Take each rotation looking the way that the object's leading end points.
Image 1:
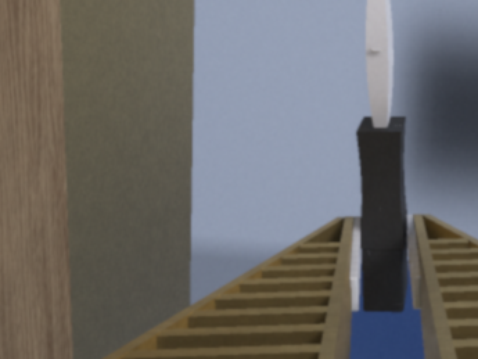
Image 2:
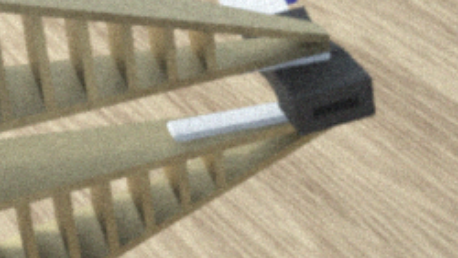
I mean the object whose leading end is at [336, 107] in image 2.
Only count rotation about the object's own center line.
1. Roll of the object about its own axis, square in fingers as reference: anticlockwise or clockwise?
clockwise

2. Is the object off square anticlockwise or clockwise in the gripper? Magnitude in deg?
clockwise, 6 degrees
